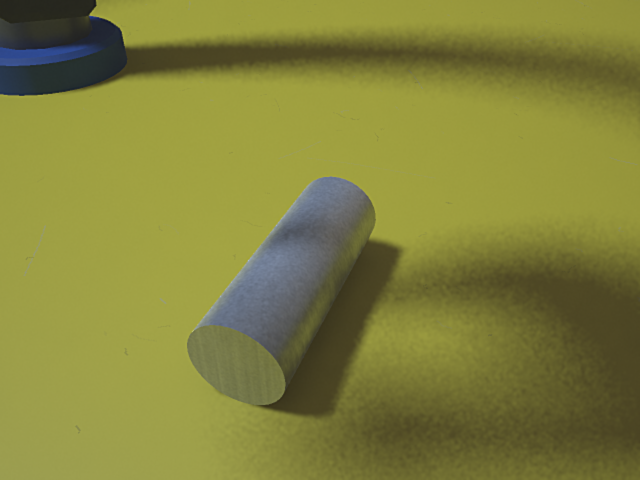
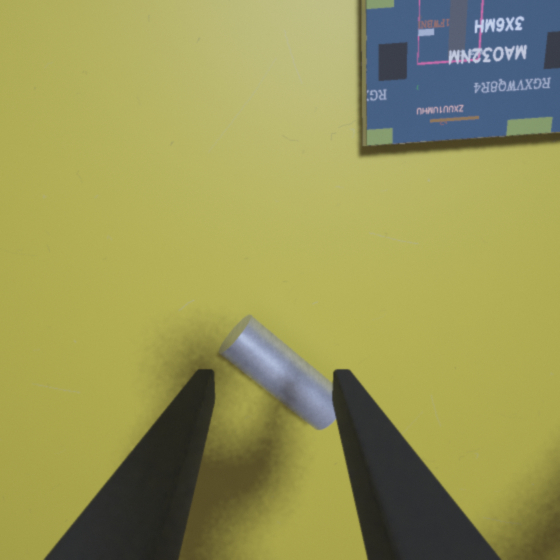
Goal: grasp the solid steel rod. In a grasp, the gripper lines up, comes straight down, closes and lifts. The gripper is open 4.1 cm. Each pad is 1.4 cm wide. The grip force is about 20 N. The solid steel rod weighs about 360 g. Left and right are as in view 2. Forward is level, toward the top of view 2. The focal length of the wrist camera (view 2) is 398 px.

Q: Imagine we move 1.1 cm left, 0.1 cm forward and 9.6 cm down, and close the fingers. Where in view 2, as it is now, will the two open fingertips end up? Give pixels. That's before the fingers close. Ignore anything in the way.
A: [219, 294] and [290, 294]

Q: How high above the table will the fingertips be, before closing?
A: 0.6 cm

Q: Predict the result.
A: The fingers miss it, and close on air.

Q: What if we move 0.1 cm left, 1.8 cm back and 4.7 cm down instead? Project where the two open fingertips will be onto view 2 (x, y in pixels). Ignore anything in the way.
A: [228, 366] and [314, 366]

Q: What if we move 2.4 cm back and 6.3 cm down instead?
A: [234, 361] and [313, 361]

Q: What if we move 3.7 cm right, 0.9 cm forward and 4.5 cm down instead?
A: [310, 311] and [400, 312]

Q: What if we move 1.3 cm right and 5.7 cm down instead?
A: [258, 322] and [342, 322]
